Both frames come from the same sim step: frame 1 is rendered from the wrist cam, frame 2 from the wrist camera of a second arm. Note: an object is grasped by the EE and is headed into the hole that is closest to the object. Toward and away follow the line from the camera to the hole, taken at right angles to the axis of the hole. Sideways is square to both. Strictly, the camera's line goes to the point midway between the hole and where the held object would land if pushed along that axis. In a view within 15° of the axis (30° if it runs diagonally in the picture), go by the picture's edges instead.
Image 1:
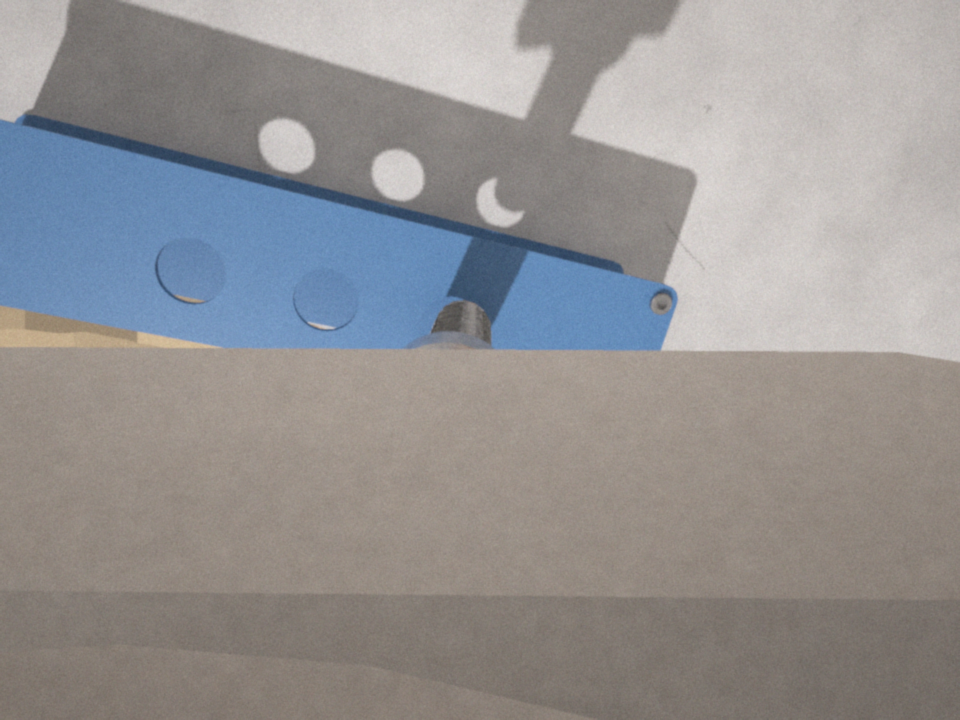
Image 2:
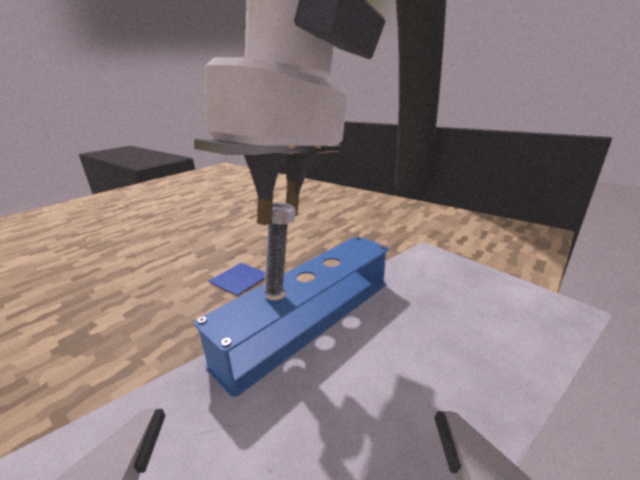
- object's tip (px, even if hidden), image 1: (462, 328)
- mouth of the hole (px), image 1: (449, 326)
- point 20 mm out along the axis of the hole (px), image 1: (458, 346)
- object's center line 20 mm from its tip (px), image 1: (459, 344)
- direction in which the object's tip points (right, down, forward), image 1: [0.01, -0.26, 0.96]
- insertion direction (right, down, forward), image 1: [-0.16, -0.31, 0.94]
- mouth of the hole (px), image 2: (275, 293)
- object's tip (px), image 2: (273, 291)
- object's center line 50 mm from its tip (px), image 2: (277, 233)
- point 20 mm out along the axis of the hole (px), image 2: (273, 273)
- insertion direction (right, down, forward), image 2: [0.03, 0.90, 0.44]
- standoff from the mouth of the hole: 3.8 mm
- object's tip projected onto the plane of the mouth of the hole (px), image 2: (273, 295)
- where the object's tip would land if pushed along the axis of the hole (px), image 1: (460, 324)

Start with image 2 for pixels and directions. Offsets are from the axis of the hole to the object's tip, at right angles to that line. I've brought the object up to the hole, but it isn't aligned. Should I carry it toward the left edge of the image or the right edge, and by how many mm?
The right edge, 1.7 mm

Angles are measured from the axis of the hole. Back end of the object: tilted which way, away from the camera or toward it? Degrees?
Away from the camera, 6°

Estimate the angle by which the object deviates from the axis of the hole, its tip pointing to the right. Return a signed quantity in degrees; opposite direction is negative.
-9

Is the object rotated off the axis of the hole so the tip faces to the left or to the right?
left

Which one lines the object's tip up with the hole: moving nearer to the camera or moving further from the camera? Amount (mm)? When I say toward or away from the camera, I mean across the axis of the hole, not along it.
further, 2.7 mm

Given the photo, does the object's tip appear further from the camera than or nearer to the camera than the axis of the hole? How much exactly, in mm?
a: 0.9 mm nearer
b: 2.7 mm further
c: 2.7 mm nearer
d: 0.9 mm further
c

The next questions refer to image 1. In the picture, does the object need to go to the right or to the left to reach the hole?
It needs to go to the left.

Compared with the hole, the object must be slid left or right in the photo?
Left
